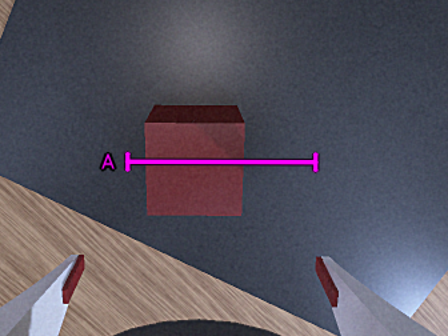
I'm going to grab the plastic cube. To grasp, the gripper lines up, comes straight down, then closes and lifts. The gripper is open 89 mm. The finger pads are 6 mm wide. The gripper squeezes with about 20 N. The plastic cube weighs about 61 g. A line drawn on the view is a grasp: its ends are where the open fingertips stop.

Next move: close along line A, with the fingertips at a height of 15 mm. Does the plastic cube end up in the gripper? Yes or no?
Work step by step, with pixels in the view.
Open fingertips: [127, 161] and [315, 162]
Way in: clear.
The fingers overlap it by 25 mm from their tips.
Width at the pads: 40 mm
Once gripped, the pads press on it head-on.
Weight: about 61 g
Center of mass: [194, 156], 4 mm horizontally from the middle of where it's gripped
The pads can hold that.
Answer: Yes
